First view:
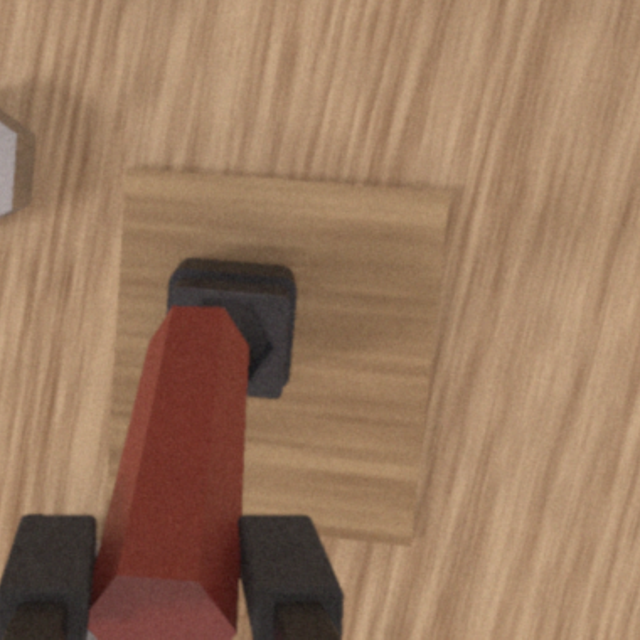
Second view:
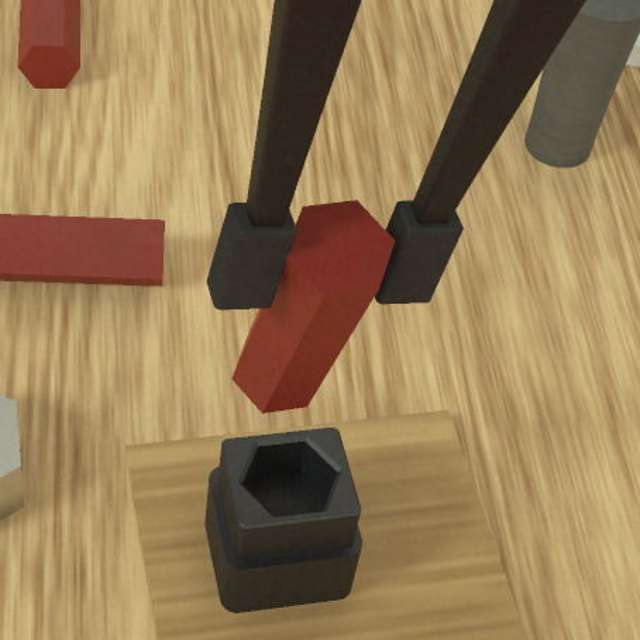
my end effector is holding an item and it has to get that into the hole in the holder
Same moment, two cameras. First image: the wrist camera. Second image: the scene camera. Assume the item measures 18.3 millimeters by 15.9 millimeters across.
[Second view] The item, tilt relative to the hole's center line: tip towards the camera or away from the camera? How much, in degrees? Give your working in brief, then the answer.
Tip at (276, 372)
50 mm back along its center line: (328, 271)
If it were straight, that would be at (301, 191)
The difference has a component of 63.6 px towards the camera
At about 4.22 px/mm, that's 63.6 / 4.22 = 15.1 mm
Its rear end leans asin(15.1 / 50) = 18° that way, so its tip points away from the camera
Final answer: Away, 18°

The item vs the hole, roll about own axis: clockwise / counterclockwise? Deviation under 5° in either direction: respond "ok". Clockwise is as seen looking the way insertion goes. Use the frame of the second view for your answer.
ok

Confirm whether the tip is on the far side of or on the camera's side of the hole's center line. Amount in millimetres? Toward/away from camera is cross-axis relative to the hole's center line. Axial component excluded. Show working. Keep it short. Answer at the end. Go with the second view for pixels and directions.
The second view: tip at (276, 372), hole at (290, 475)
The first view: tip at (198, 344), hole at (226, 343)
Let g be the gap along the axis, d the offset away from the second view's camera, and s the offset to the right in the second view
s ≈ -6.0 mm
In the second view it looks 19.6 mm out along the axis: 0.57 g + 0.82 d + 0.01 s = 19.6
In the first view it looks 1.2 mm out along the axis: 0.25 g - 0.95 d + 0.2 s = 1.2
Solving: g = 27.7 mm, d = 4.8 mm
Final answer: Far side, 4.8 mm

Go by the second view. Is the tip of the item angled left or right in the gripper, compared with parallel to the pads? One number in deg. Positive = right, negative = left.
+8

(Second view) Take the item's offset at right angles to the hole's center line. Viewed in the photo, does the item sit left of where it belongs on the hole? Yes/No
Yes

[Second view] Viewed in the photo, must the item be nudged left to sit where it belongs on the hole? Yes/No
No
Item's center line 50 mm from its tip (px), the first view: (167, 561)
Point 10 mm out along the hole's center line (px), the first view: (223, 355)
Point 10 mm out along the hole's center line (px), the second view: (295, 447)
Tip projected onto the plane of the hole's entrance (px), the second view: (265, 452)
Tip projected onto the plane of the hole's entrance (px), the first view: (209, 312)
